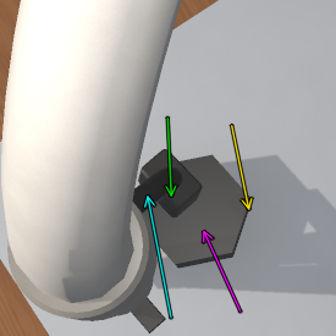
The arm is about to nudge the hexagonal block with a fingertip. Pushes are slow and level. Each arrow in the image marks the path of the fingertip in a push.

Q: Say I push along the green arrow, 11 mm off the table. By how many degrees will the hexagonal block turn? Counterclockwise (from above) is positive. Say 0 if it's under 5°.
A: 21
